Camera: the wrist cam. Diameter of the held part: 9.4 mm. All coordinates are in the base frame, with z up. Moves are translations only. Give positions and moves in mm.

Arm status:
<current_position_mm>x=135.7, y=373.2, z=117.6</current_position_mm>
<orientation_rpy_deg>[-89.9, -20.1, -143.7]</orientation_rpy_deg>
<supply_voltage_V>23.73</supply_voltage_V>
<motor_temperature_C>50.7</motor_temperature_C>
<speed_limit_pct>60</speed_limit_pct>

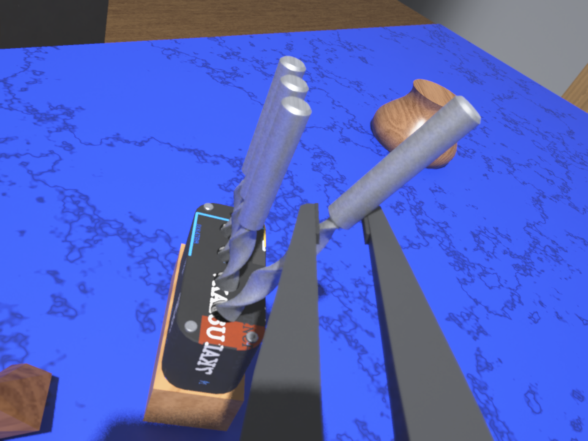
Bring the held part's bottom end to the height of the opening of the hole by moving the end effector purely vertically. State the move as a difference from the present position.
x=0.0, y=0.0, z=-1.7

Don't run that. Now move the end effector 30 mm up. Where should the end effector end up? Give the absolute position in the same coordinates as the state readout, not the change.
x=135.7, y=373.2, z=147.6
